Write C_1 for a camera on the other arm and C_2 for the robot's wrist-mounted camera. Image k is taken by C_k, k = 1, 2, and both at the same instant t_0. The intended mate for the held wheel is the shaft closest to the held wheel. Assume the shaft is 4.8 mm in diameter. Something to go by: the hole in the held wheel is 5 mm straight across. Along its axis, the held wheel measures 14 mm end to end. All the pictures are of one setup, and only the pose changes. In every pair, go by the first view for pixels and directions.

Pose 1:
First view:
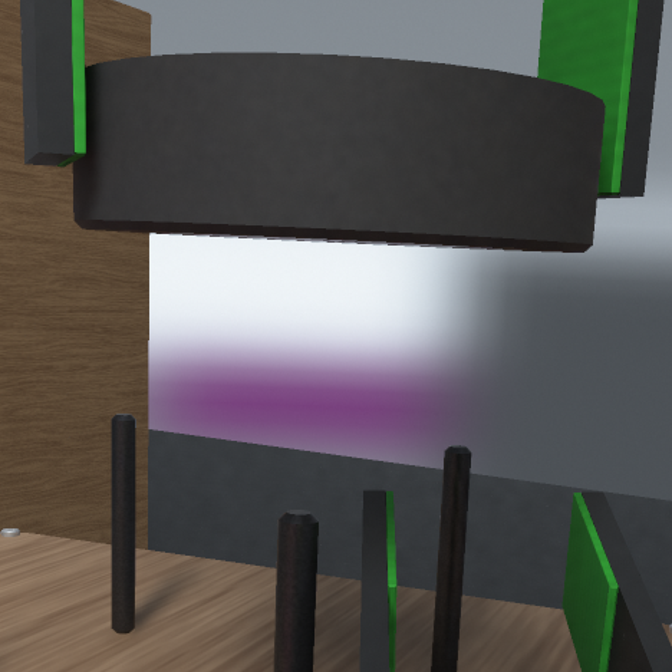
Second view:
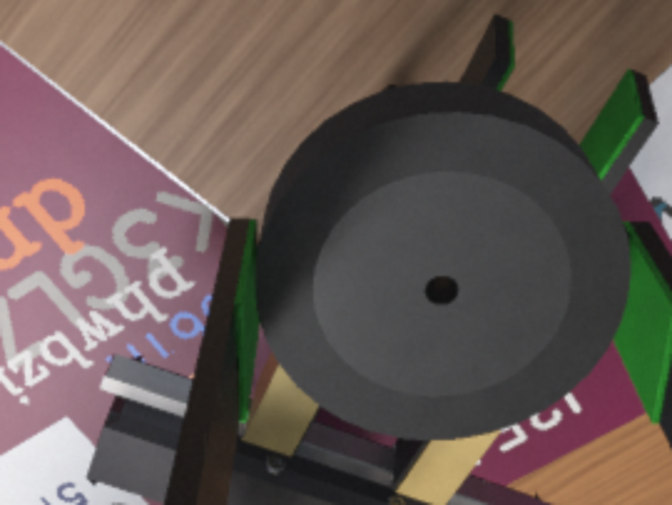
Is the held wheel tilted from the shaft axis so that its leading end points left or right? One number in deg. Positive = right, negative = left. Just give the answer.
0.2
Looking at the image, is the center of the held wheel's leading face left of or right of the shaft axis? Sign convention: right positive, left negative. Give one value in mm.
2.9
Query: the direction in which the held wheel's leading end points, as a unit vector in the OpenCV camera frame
[-0.05, 0.97, 0.24]

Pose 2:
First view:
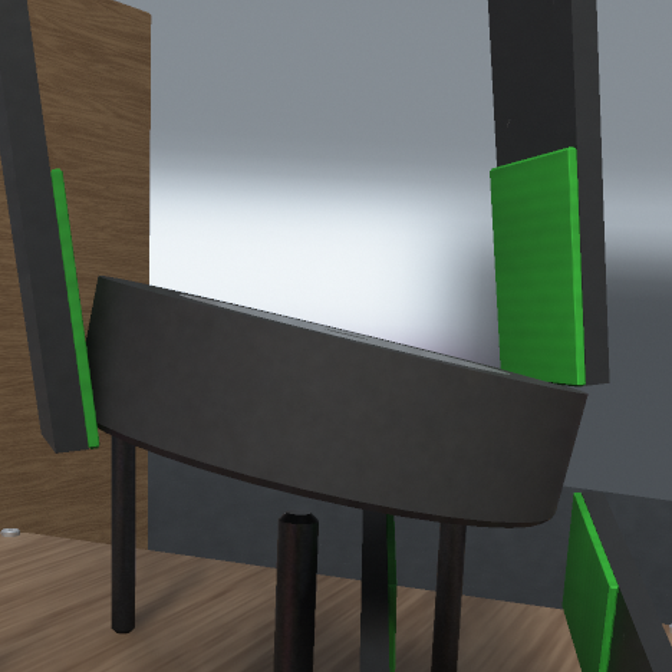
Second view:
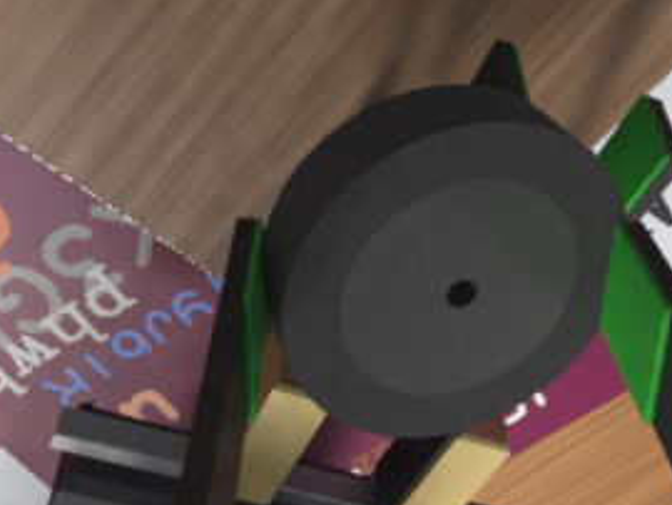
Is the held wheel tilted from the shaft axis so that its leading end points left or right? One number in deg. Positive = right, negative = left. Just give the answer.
-10.8
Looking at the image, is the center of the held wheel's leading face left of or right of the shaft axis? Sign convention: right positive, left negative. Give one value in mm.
1.9
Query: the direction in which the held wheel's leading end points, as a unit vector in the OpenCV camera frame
[-0.23, 0.96, 0.17]
